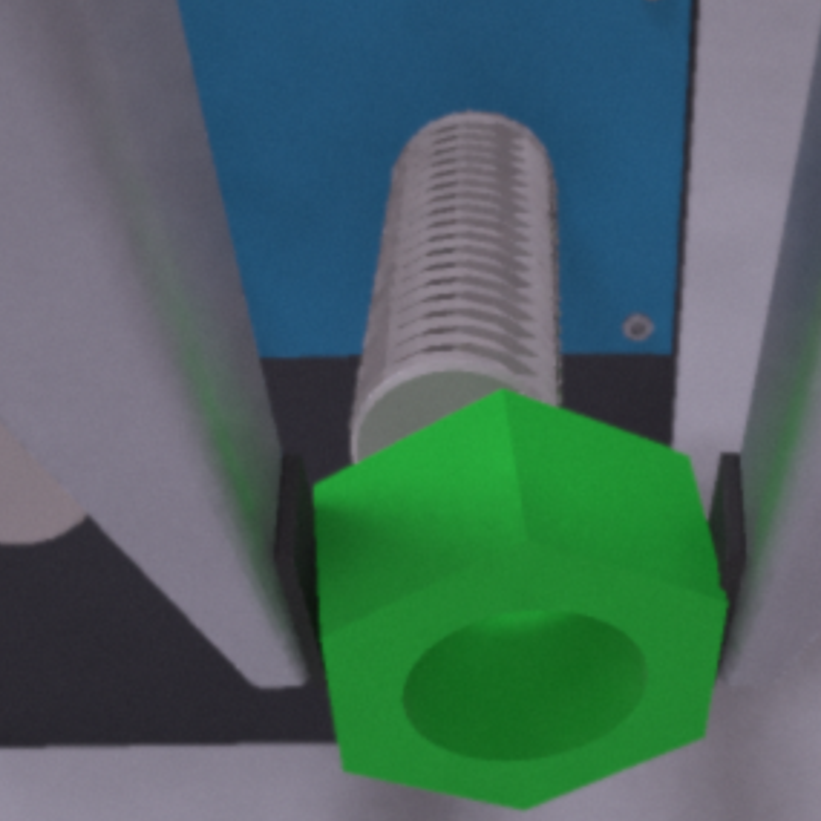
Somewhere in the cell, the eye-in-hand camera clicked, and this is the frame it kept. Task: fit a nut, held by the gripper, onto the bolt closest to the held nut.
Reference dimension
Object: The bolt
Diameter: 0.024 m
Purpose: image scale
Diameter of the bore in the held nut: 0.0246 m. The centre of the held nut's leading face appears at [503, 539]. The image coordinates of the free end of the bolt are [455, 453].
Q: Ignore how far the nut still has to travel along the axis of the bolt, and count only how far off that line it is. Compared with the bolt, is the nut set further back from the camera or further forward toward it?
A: Further back
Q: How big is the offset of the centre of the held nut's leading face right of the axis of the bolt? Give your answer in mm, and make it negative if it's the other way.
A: +5.6
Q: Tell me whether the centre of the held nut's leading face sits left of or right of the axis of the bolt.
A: right
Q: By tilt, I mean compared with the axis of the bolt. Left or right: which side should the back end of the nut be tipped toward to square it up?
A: Left
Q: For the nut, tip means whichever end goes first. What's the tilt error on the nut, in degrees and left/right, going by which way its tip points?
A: 7° left
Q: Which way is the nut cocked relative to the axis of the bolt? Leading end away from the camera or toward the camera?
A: toward
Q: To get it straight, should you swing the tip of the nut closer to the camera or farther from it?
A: farther
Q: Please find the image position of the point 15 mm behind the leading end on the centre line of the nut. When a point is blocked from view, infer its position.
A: [519, 648]
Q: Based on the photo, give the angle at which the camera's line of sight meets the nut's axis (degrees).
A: 48
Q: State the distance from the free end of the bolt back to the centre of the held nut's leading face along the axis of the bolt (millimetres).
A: 10.1
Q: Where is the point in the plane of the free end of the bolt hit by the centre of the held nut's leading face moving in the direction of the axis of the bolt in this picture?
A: [504, 484]
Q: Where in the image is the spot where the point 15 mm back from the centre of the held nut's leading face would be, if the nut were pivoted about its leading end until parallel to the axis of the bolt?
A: [501, 632]
